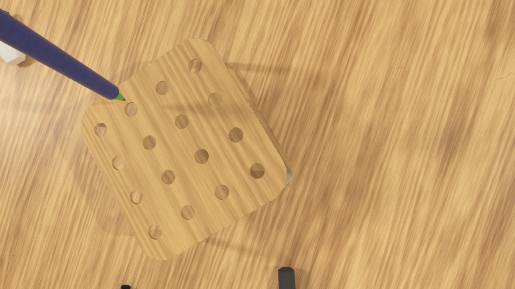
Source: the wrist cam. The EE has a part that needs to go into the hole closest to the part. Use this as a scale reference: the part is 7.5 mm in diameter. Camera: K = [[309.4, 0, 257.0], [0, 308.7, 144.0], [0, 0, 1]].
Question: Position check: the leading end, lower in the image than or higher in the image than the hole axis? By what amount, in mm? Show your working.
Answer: Leading end at (124, 100), hole at (131, 109)
Gap along the axis ≈ 10.5 mm
Pushed straight in, it lands at (136, 103)
Its miss has a component of 6.8 px toward the top of the picture
Scale that way ≈ 1.81 px/mm
Offset = 6.8 / 1.81 = 3.8 mm
Answer: Higher, 3.8 mm
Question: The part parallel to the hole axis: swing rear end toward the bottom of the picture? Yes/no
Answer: Yes
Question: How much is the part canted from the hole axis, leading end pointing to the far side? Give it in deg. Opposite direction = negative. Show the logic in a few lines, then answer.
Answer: Leading end at (124, 100)
50 mm back along its center line: (65, 64)
If it were straight, that would be at (41, 76)
The difference has a component of 17.3 px to the near side
At about 2.41 px/mm, that's 17.3 / 2.41 = 7.2 mm
Its rear end leans asin(7.2 / 50) = 8° that way, so its leading end points to the far side
Answer: 8
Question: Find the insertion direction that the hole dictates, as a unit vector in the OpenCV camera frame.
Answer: [0.17, 0.03, 0.98]
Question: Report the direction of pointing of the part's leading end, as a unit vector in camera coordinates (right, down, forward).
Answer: [0.00, 0.12, 0.99]
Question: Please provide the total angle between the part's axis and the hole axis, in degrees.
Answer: 11°
